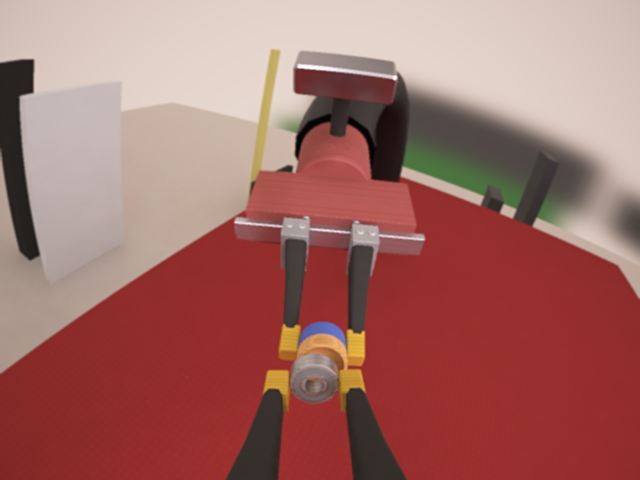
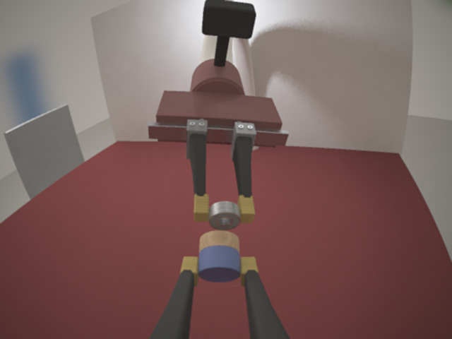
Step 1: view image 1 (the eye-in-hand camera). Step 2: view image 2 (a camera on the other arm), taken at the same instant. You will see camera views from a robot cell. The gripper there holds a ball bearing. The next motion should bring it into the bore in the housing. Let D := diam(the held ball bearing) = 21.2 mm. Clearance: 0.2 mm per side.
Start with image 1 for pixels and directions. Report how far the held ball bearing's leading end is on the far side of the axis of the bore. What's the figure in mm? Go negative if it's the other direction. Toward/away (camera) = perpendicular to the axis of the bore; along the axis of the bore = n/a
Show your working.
Image 1: leading end at (314, 373), bore at (321, 366)
Image 2: leading end at (224, 221), bore at (219, 240)
Let g be the gap along the axis, d the offset away from image 1's camera, and s the offset to the right in image 1
s ≈ -3.3 mm
In image 1 it looks 3.5 mm out along the axis: 0.54 g + 0.84 d + 0.01 s = 3.5
In image 2 it looks 12.4 mm out along the axis: 0.87 g - 0.5 d + 0.02 s = 12.4
Solving: g = 12.2 mm, d = -3.7 mm
Answer: -3.7
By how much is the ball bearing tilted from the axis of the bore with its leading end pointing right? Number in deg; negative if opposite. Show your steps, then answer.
Leading end at (314, 373)
10 mm back along its center line: (314, 386)
If it were straight, that would be at (313, 386)
The difference has a component of 1.0 px right
At about 2.39 px/mm, that's 1.0 / 2.39 = 0.4 mm
Its back end leans asin(0.4 / 10) = 2° that way, so its leading end points left
Answer: -2
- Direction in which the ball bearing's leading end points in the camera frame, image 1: [-0.02, -0.23, 0.97]
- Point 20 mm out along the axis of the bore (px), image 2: (219, 215)
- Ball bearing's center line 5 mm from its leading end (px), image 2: (224, 215)
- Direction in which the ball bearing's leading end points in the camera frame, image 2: [0.06, 0.69, -0.72]
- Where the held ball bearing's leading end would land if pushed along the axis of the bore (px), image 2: (225, 238)
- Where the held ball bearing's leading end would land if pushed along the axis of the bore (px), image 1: (315, 359)
